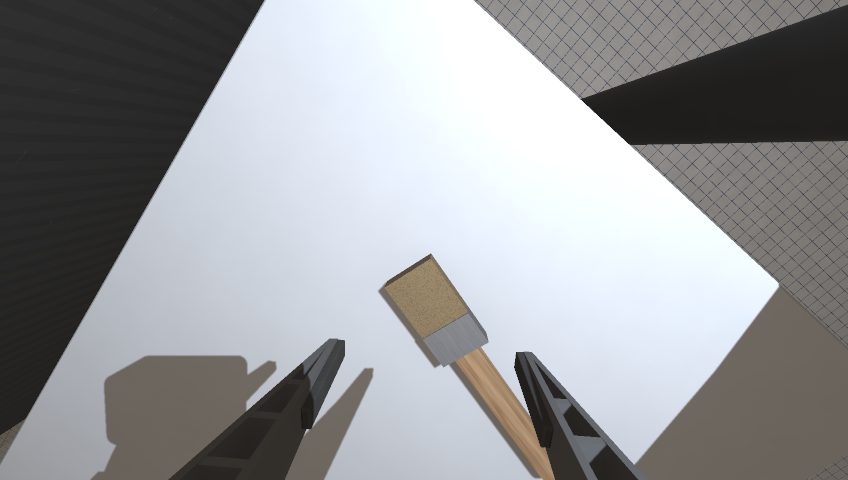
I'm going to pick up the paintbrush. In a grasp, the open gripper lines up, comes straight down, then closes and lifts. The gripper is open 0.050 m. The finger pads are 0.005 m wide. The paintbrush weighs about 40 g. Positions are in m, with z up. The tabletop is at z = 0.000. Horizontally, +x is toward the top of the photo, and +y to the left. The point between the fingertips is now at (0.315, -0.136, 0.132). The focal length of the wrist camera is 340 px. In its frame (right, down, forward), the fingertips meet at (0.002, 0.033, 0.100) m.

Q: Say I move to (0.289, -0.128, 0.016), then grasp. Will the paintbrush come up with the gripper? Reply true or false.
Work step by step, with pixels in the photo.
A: Open fingertips: (384, 280) and (461, 285)
Their height above the table: 0.016 m
Way in: clear.
Between the pads: nothing. They close 0.004 m short of it.
Answer: false
